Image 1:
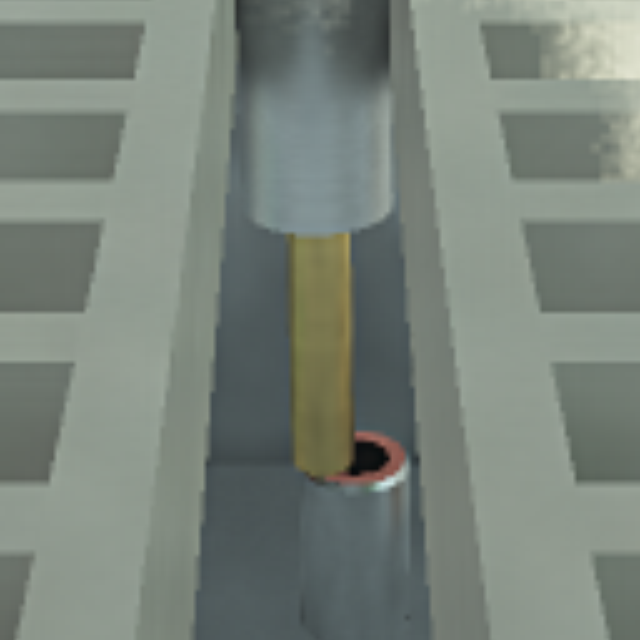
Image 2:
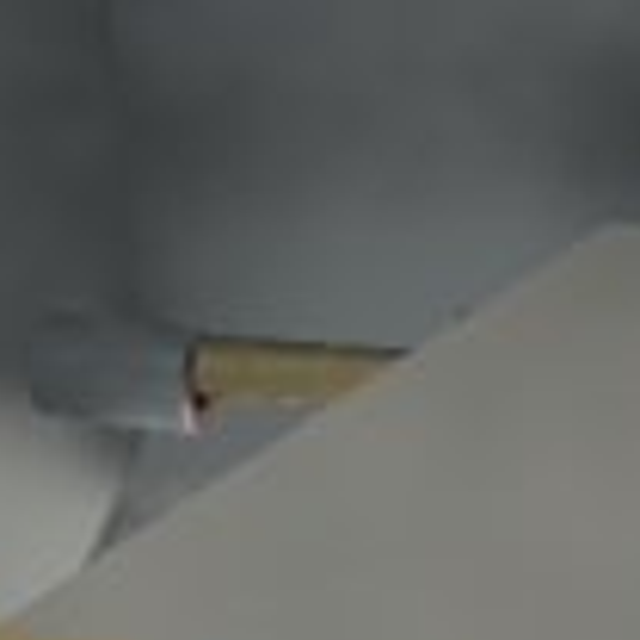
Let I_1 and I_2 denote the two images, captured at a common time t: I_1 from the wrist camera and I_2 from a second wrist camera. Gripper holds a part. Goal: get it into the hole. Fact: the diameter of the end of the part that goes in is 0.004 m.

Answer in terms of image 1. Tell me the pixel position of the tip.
(323, 465)
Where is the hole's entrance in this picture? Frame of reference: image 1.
(355, 457)
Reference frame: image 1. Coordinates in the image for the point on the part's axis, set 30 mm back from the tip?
(313, 18)
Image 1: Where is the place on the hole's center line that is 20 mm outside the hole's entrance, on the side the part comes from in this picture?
(356, 166)
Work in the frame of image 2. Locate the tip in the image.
(196, 364)
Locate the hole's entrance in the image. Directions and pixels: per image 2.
(202, 380)
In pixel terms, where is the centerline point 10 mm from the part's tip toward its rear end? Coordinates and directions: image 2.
(341, 375)
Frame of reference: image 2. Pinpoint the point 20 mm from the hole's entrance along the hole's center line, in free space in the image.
(494, 406)
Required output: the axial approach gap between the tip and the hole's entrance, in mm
0.2 mm
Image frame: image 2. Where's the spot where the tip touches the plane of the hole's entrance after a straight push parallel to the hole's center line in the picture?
(193, 364)
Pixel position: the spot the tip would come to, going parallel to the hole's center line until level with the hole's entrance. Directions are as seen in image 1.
(323, 468)
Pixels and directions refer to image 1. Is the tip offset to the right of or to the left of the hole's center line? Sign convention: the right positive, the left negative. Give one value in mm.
-2.0
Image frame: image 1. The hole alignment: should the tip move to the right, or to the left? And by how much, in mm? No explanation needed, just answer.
right, 2.0 mm
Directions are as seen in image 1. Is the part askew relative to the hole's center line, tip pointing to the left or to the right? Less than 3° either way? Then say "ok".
ok
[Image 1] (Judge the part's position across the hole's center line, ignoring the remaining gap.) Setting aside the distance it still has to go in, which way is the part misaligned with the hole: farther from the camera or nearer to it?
Nearer
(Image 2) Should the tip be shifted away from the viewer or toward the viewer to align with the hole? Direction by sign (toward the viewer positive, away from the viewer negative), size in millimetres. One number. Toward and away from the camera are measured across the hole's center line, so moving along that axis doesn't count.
-2.2
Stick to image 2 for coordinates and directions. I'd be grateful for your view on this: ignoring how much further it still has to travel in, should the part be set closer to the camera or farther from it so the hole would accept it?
farther
